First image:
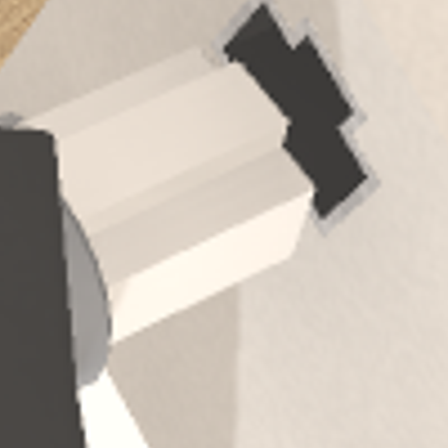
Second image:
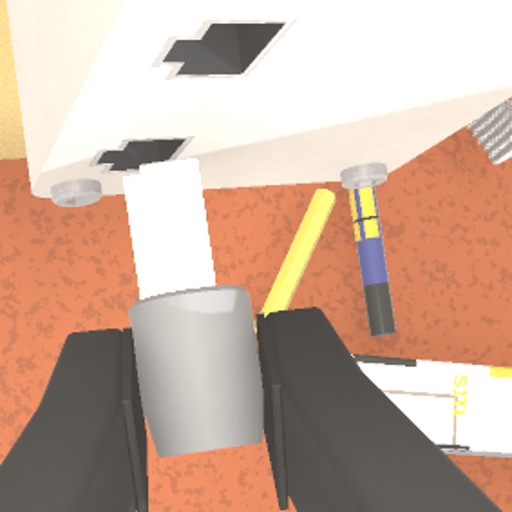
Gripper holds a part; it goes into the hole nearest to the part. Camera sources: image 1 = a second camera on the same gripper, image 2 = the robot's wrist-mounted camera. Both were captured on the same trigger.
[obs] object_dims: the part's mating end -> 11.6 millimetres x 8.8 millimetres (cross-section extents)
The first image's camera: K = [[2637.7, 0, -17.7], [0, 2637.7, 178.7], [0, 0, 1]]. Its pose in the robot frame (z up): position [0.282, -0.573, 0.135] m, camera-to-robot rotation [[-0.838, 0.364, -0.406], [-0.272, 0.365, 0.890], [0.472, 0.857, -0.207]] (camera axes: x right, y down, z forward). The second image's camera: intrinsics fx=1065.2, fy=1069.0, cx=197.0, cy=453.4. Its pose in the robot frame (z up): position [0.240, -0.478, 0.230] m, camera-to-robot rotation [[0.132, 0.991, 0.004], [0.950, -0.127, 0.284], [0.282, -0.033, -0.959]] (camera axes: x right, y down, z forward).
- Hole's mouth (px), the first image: (293, 111)
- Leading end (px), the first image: (247, 149)
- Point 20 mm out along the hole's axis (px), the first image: (2, 241)
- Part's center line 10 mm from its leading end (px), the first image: (106, 214)
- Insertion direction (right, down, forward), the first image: [0.84, -0.36, 0.41]
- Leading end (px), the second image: (169, 173)
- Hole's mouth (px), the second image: (146, 155)
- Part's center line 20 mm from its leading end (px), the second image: (194, 340)
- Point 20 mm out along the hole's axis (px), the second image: (168, 323)
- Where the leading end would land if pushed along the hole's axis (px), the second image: (167, 153)
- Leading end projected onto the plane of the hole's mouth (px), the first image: (280, 134)
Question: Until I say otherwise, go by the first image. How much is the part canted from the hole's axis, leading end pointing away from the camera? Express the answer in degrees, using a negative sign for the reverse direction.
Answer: -1
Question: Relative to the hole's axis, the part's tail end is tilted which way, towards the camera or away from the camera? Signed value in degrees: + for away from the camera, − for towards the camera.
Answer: 1
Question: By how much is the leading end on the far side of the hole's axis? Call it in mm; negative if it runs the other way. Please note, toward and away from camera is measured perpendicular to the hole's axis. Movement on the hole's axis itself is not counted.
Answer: 2.4
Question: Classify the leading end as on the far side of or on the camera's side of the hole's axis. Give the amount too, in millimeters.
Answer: 2.4 mm to the far side
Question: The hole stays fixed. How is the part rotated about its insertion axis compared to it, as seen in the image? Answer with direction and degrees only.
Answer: counterclockwise 17 degrees
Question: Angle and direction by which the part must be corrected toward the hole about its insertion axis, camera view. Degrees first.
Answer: 17° clockwise
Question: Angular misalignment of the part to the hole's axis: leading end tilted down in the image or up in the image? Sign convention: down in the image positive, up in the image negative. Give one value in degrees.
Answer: -1
